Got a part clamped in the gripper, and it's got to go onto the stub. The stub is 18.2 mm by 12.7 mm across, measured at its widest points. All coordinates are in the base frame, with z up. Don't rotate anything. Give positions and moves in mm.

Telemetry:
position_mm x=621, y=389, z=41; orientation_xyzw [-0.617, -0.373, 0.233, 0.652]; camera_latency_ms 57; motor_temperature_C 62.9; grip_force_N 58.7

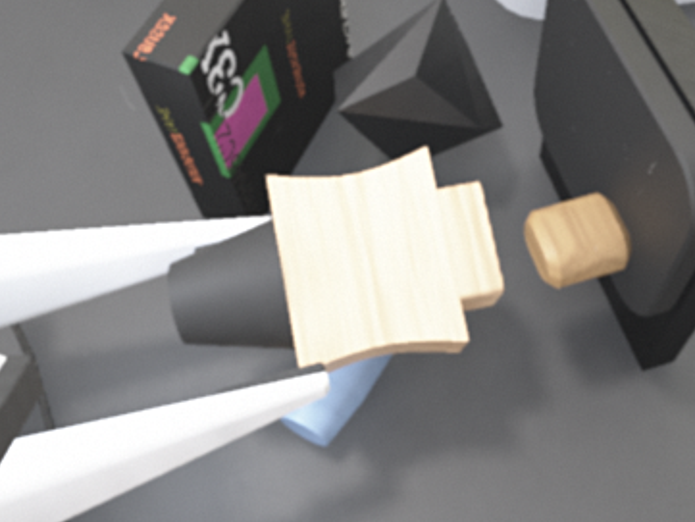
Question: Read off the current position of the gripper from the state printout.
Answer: x=621, y=389, z=41
